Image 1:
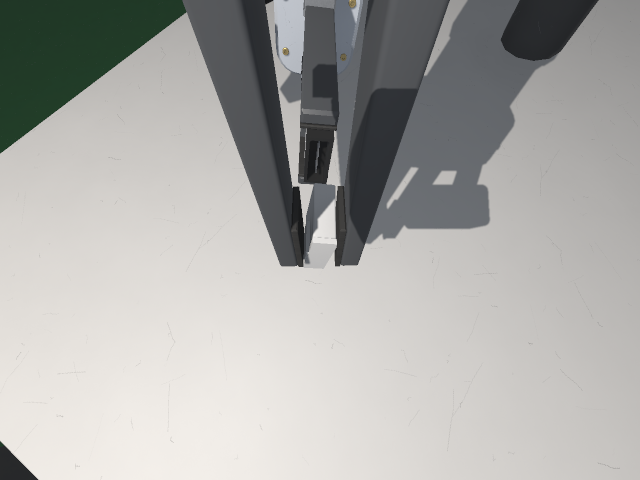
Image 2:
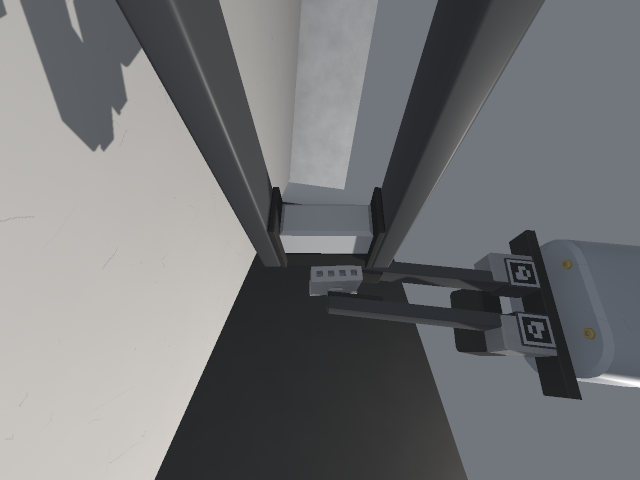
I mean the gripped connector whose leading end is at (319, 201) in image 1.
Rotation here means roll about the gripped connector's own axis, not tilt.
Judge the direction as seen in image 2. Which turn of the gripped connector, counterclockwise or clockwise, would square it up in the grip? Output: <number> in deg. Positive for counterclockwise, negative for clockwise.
-10
